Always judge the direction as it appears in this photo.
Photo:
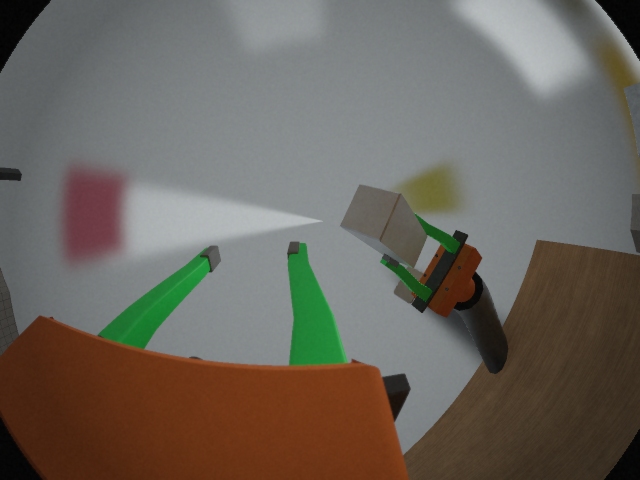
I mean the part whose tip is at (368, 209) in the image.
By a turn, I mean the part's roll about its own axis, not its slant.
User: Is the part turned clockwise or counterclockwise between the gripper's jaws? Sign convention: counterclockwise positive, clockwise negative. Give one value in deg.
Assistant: 8
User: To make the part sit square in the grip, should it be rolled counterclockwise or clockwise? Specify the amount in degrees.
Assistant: 8° clockwise
